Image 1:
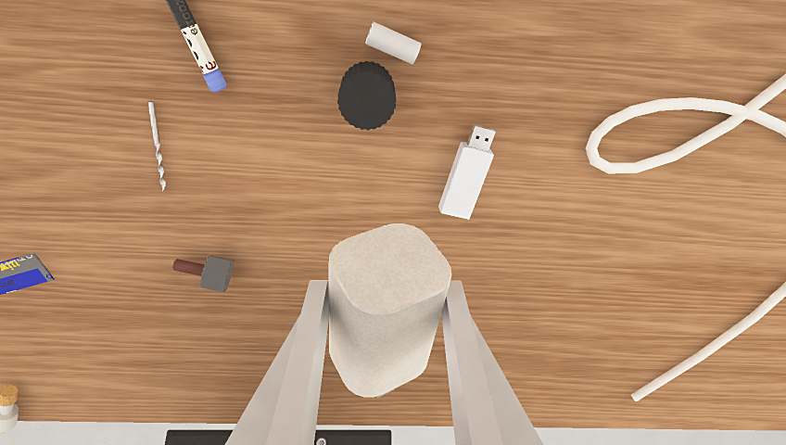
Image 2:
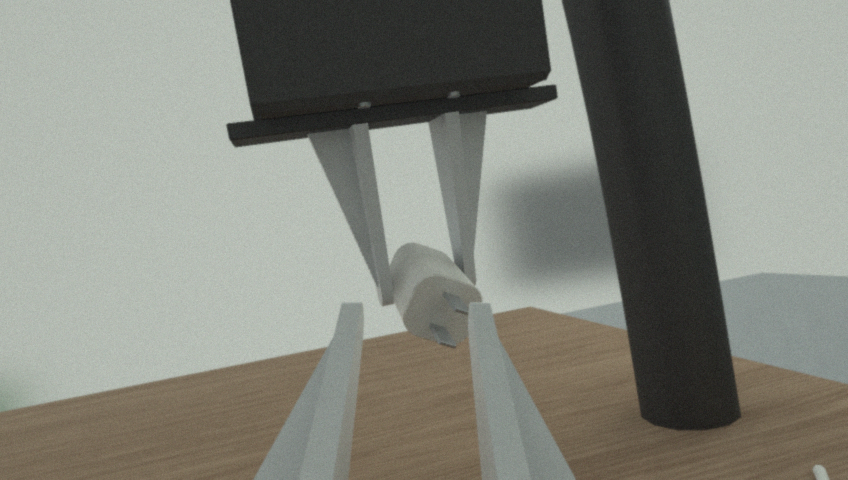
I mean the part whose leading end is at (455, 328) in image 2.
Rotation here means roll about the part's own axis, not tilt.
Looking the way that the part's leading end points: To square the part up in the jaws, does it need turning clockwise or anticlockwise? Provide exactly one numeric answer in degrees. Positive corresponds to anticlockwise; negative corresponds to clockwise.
-29.0
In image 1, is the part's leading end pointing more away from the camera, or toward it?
Away
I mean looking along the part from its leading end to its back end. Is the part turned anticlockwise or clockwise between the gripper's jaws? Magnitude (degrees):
Clockwise, 29.0°
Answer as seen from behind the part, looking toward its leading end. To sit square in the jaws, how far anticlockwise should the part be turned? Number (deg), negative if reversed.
-29.0
